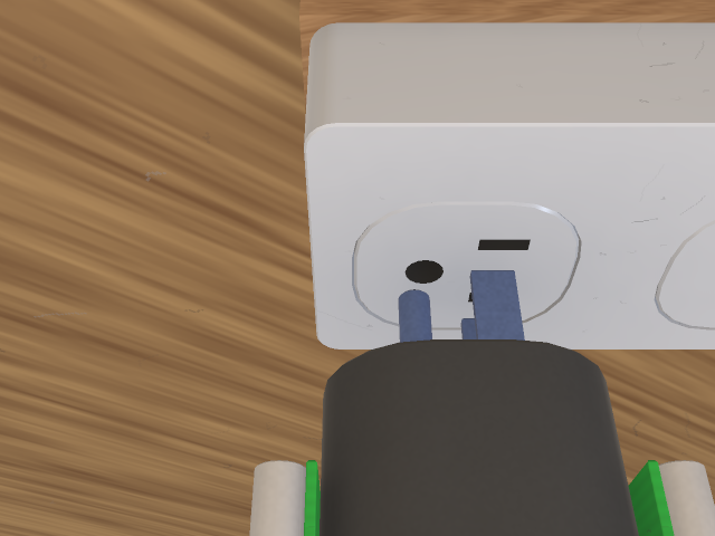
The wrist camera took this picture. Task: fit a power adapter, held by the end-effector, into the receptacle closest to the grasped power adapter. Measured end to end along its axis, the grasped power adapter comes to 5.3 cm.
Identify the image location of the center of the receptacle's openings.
(463, 272)
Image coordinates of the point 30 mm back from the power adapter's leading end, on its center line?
(469, 486)
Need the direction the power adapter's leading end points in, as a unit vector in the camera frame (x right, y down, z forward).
[0.00, -0.80, 0.60]
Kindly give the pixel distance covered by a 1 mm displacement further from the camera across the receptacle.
4.1
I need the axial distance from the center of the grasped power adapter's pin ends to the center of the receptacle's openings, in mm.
1.7 mm
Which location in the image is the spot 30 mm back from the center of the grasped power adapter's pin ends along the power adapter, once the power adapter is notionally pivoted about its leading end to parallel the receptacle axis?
(469, 484)
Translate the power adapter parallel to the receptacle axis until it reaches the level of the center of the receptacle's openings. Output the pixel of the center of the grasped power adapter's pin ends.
(451, 287)
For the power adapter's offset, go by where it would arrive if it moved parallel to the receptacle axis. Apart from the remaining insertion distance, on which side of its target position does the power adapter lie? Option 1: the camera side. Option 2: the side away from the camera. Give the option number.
2
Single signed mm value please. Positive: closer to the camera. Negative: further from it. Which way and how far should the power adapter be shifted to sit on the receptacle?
3.6
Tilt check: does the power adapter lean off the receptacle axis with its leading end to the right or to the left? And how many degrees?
0 degrees
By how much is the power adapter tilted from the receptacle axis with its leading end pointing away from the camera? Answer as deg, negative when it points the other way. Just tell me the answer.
-1
